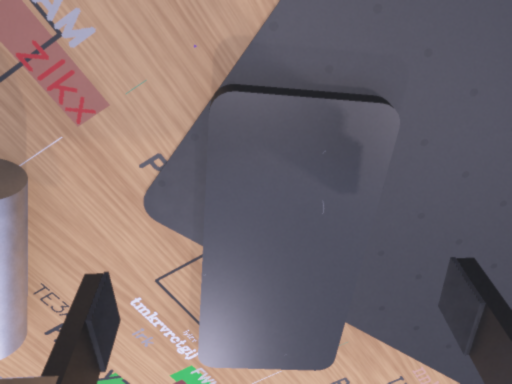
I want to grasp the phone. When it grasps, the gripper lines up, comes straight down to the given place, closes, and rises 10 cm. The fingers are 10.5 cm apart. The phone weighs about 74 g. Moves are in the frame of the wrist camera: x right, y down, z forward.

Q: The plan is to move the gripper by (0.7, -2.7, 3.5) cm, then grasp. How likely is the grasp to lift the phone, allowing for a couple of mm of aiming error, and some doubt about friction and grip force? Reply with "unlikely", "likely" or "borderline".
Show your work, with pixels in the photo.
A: Open fingertips: (160, 206) and (424, 196)
Their height above the table: 1.2 cm
Way in: clear.
Between the pads: nothing. They close 0.4 cm short of it.
Answer: unlikely
